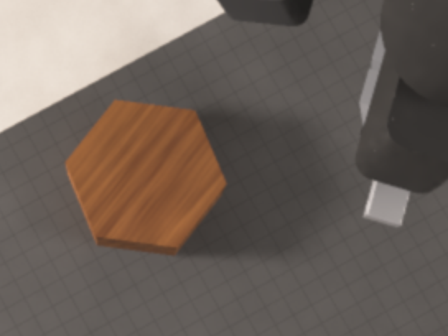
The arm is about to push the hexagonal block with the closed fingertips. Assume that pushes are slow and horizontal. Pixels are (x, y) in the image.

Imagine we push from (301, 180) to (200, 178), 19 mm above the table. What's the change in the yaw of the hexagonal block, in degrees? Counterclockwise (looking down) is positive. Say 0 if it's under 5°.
0
